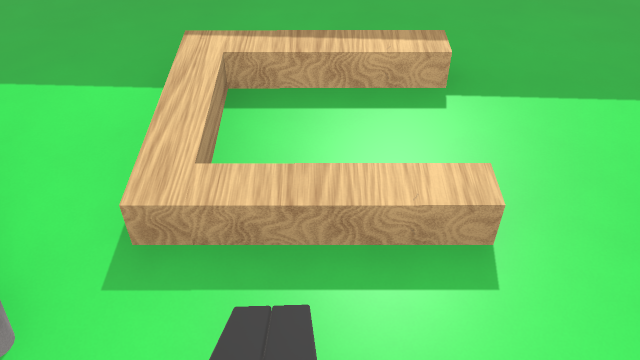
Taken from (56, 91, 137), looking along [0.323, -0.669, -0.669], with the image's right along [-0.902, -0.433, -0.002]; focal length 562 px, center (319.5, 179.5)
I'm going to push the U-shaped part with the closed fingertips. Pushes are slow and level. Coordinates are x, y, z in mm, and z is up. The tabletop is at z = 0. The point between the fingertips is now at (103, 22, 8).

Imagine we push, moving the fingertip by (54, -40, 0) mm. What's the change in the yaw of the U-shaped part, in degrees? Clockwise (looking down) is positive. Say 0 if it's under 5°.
11
